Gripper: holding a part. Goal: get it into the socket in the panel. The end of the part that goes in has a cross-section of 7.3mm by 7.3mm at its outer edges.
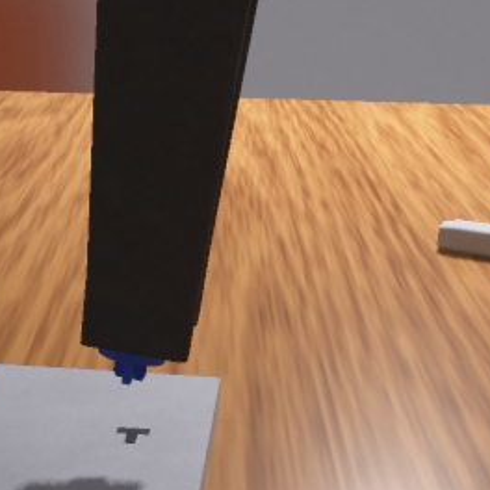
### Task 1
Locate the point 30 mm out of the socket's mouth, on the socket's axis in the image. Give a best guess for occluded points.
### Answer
(130, 313)
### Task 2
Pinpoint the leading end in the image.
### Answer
(127, 380)
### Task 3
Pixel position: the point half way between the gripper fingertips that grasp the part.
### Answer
(142, 329)
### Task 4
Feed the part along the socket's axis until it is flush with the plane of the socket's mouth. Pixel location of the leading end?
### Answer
(128, 443)
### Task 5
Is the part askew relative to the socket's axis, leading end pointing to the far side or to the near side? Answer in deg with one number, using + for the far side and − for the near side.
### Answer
-3
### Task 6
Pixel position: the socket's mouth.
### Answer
(131, 435)
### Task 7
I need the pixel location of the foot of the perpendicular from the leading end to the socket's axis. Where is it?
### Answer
(131, 372)
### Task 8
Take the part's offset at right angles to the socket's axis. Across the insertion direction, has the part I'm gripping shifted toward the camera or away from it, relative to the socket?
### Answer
It has shifted toward the camera.
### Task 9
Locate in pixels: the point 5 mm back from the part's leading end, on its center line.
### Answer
(131, 359)
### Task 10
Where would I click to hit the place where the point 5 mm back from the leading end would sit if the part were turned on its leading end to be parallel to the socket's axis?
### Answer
(127, 359)
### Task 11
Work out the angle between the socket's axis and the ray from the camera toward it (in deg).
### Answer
63°
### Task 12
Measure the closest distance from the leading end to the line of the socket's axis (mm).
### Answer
4 mm
